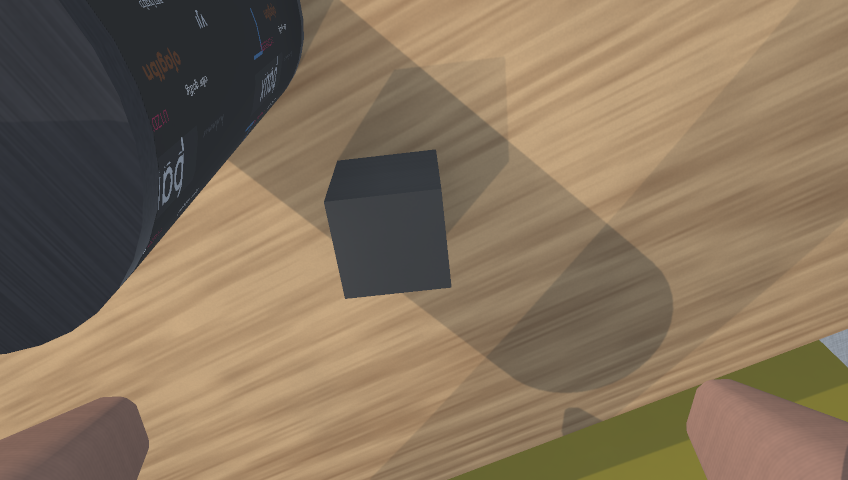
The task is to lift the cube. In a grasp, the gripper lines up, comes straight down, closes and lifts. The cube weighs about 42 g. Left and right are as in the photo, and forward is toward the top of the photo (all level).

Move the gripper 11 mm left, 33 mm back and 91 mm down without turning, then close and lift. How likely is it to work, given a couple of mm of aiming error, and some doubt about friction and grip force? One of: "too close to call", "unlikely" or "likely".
too close to call

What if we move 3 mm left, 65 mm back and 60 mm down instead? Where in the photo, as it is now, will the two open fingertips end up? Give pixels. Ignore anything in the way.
(257, 422) and (559, 413)

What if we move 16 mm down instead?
(175, 364) and (657, 351)

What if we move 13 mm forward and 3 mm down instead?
(129, 357) and (701, 341)
